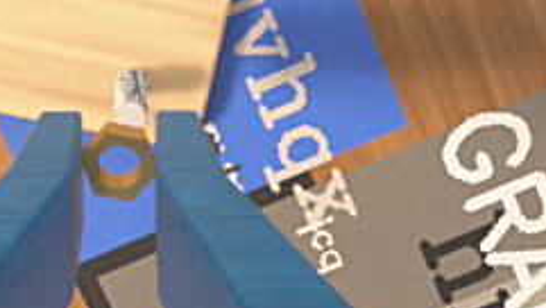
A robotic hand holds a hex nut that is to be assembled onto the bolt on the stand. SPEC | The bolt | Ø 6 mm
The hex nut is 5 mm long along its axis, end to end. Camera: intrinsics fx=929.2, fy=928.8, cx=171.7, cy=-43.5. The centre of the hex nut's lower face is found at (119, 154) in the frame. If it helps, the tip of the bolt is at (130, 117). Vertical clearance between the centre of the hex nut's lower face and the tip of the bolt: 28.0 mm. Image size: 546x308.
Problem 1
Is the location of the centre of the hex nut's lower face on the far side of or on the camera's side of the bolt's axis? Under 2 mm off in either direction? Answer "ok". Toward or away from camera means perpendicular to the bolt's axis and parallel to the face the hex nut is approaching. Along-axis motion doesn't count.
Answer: camera's side
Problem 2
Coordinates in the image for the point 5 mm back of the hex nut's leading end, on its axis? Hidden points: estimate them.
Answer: (119, 167)
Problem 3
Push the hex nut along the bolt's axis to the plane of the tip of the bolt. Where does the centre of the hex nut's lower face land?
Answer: (123, 93)
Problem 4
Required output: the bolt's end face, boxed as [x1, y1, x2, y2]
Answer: [114, 102, 146, 132]
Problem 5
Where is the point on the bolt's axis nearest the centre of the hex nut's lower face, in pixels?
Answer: (128, 182)
